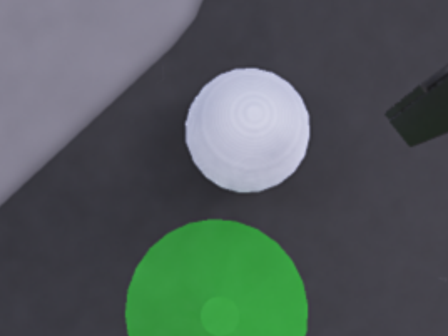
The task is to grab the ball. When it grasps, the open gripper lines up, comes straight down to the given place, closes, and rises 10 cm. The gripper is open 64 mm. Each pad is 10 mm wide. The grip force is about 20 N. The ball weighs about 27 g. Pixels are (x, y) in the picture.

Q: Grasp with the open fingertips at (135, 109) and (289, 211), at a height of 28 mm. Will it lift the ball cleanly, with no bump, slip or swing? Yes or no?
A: No
